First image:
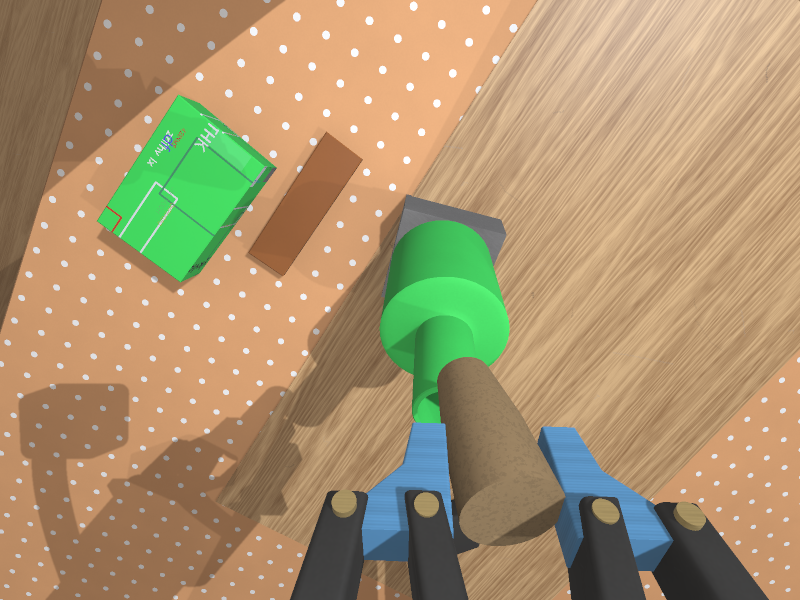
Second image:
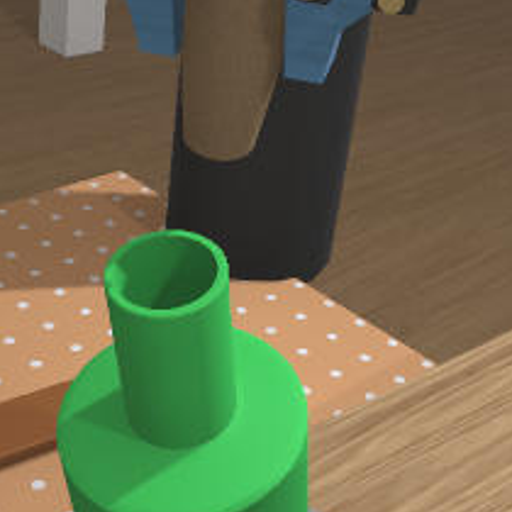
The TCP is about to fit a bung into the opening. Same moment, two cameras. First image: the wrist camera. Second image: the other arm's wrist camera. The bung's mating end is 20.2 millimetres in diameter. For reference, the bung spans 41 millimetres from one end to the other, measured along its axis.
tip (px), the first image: (463, 378)
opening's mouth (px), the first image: (447, 412)
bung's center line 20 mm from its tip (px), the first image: (483, 432)
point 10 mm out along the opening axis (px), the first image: (448, 436)
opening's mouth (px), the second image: (165, 271)
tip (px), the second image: (219, 137)
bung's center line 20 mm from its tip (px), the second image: (230, 58)
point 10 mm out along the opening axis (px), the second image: (161, 234)
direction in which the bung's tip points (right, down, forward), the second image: [-0.15, 0.77, 0.63]
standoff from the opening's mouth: 13.2 mm
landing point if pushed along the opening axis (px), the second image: (222, 185)
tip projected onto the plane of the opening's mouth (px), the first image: (460, 349)
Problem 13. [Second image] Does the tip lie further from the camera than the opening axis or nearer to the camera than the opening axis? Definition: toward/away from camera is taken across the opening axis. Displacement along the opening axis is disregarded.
further
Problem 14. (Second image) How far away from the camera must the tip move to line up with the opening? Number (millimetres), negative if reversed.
-25.0
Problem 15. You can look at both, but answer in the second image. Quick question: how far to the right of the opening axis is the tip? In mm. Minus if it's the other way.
13.4
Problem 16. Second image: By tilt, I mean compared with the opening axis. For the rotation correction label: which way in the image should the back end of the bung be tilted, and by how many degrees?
Left, 10°
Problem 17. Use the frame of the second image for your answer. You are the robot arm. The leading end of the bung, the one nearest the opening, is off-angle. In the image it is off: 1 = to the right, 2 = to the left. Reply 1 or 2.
2
